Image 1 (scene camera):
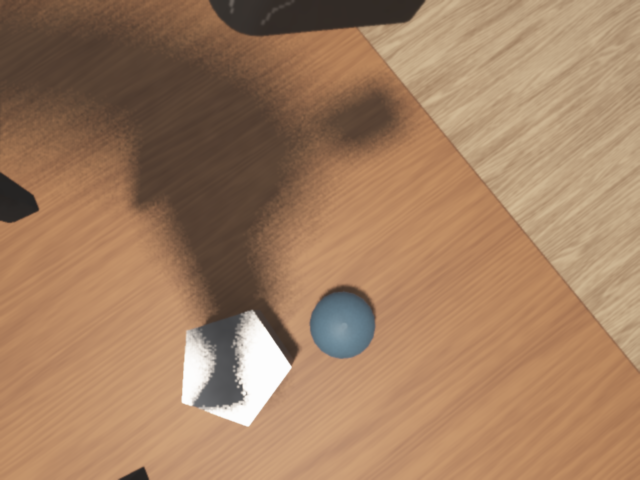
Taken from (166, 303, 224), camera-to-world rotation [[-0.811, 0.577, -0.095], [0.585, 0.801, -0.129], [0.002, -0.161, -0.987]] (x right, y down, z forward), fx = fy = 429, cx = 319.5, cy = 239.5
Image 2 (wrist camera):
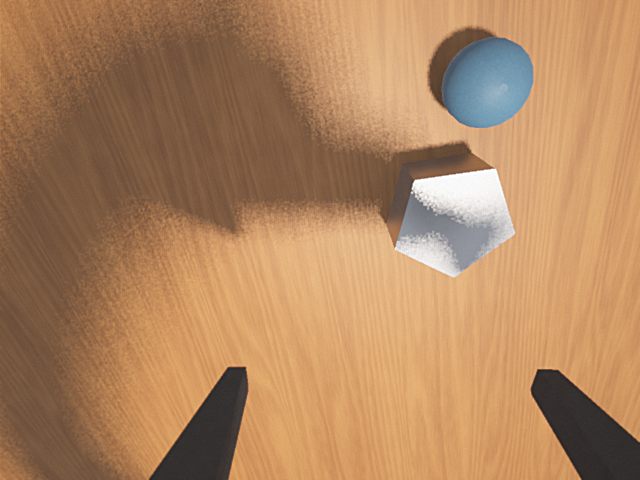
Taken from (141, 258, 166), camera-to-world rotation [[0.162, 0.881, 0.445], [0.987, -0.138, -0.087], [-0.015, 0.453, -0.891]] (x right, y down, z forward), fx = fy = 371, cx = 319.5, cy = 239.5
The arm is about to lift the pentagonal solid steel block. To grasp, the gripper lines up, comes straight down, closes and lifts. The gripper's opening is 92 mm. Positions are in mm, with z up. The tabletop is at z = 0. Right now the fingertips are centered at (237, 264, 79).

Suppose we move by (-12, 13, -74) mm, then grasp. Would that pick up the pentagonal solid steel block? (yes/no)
no

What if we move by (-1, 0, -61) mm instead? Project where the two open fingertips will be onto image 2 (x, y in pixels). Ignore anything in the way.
(271, 274) and (468, 275)

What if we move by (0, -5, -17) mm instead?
(243, 342) and (497, 344)

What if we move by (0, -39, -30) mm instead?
(167, 328) and (395, 330)

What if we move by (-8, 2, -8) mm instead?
(252, 340) and (530, 342)

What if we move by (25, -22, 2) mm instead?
(203, 436) and (464, 439)

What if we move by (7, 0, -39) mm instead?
(269, 317) and (486, 318)

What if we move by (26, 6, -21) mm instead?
(288, 380) and (517, 382)

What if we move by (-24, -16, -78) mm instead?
(233, 218) and (423, 219)
